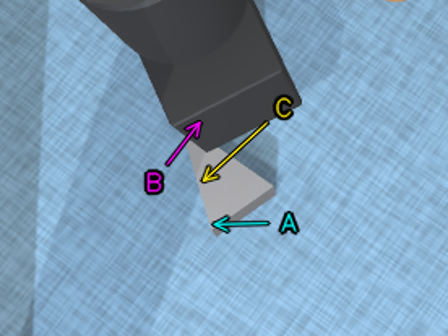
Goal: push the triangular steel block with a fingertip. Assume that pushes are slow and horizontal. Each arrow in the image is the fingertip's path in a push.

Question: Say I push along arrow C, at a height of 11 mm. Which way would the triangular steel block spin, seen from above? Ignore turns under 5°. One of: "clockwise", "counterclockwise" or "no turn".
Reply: counterclockwise
